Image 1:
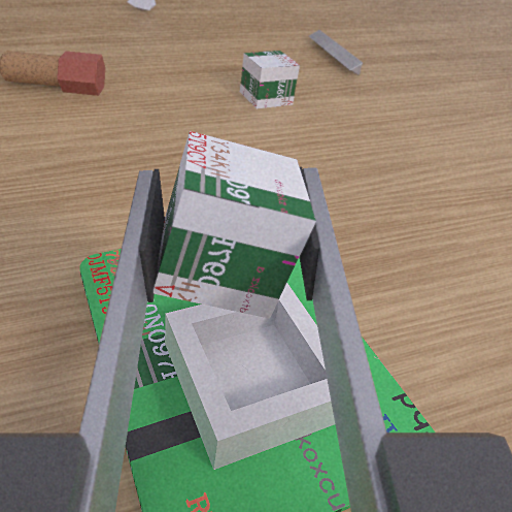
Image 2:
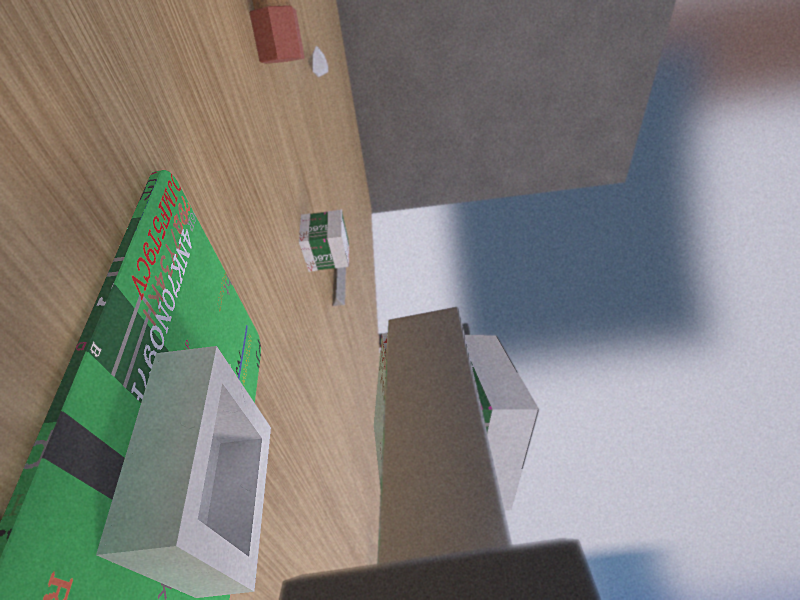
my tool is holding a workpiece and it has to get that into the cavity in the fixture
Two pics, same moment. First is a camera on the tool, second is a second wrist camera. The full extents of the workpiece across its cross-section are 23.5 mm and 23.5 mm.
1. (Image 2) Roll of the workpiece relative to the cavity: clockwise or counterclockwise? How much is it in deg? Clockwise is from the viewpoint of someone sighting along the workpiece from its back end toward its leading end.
23 degrees clockwise
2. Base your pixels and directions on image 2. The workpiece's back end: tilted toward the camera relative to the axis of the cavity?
no
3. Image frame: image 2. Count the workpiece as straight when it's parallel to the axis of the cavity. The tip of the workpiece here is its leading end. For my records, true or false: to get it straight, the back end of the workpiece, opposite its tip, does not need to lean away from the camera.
True
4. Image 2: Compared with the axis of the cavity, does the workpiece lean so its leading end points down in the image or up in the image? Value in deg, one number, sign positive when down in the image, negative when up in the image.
-6
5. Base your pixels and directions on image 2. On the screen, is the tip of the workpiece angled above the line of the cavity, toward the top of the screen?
Yes
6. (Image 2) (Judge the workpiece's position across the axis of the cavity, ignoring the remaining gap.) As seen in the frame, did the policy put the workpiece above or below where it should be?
Above
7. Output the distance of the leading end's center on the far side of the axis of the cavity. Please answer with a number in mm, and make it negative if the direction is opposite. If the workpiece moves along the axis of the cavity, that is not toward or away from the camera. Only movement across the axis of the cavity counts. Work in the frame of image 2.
-14
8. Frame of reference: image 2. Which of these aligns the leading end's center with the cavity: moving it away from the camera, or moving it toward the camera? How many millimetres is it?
14 mm away
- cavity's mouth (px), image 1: [257, 349]
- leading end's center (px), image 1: [212, 267]
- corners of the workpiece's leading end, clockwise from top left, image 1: [163, 223], [260, 246], [269, 318], [152, 293]
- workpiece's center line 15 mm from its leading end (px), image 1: [233, 210]
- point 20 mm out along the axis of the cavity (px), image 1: [268, 295]
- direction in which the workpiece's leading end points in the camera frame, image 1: [-0.28, 0.82, 0.50]
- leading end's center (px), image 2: [382, 418]
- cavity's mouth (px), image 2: [235, 471]
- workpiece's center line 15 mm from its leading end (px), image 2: [459, 418]
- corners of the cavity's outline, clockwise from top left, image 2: [222, 383], [262, 438], [249, 556], [197, 519]
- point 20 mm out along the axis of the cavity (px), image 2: [329, 460]
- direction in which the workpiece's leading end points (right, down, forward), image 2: [-0.99, -0.03, -0.15]
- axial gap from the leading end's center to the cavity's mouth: 33 mm
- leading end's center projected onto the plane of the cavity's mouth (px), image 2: [208, 439]
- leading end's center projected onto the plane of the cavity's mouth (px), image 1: [203, 364]
